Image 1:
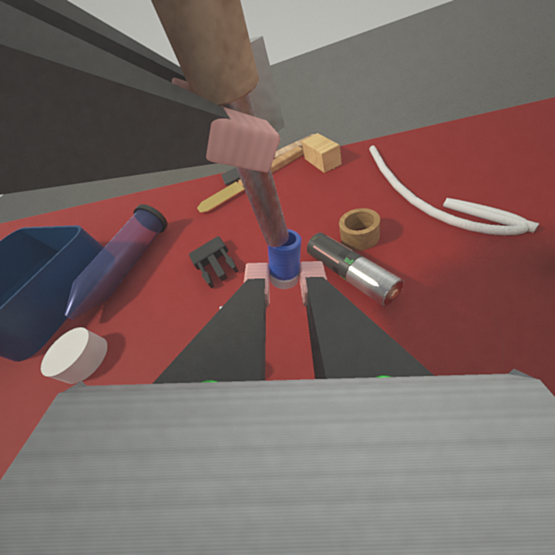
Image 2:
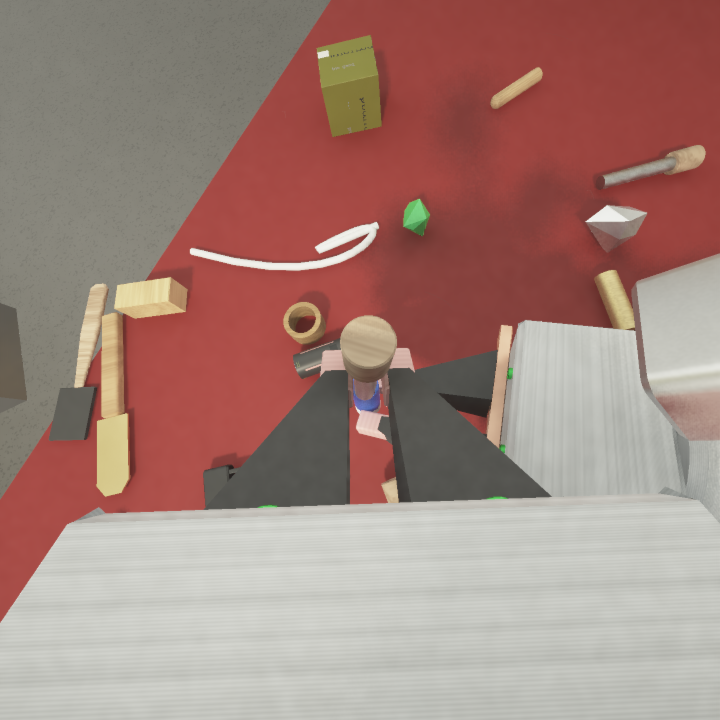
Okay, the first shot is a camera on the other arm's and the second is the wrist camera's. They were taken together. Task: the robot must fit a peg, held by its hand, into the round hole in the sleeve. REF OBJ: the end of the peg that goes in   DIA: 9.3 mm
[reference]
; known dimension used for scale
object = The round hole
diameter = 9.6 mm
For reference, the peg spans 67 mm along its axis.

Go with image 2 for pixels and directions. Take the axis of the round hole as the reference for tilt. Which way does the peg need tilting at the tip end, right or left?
Right
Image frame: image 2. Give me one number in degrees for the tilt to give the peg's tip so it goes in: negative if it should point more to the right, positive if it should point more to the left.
-3°
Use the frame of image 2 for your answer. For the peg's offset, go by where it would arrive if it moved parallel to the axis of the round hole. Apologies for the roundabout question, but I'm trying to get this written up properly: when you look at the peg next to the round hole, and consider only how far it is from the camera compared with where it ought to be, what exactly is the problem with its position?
It's too close to the camera
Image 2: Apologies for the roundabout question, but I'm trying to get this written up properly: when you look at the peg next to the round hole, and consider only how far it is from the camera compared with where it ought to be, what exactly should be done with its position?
Move it farther from the camera
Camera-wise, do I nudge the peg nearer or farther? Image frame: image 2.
farther
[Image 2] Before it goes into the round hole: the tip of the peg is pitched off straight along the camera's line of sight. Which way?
Away from the lens
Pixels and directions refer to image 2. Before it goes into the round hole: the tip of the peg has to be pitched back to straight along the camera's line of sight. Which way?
Toward the lens
